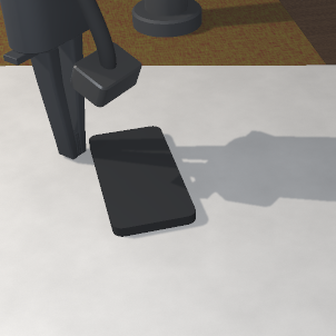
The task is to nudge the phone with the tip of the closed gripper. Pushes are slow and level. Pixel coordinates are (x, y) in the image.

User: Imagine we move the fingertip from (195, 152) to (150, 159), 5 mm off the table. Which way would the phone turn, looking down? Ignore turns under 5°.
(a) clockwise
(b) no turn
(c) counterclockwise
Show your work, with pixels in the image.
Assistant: In the image, it goes mostly left.
The center of mass is at (138, 176).
The push's line passes above the center of mass.
Pushing left, above the center of mass, turns it counterclockwise.
Answer: c
